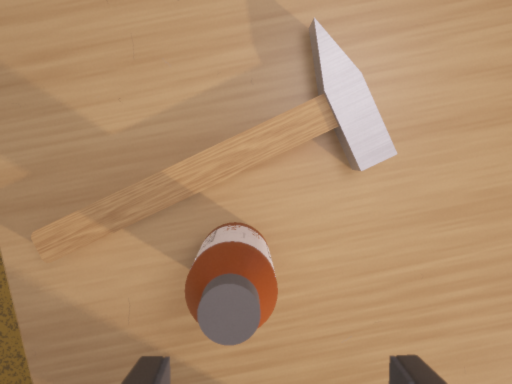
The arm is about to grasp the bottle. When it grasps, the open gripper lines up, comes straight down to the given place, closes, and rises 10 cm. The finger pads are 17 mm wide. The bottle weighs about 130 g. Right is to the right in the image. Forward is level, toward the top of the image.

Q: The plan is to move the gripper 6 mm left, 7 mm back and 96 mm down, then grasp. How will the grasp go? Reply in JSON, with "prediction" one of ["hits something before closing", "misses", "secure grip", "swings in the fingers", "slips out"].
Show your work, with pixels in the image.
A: Open fingertips: (189, 302) and (316, 302)
Their height above the table: 99 mm
Way in: clear.
The fingers overlap it by 21 mm from their tips.
Width at the pads: 32 mm
Once gripped, the pads press on it about 20° from head-on.
Weight: about 130 g
Center of mass: (233, 275), 1 mm horizontally from the middle of where it's gripped
The pads can hold that.
Answer: {"prediction": "secure grip"}
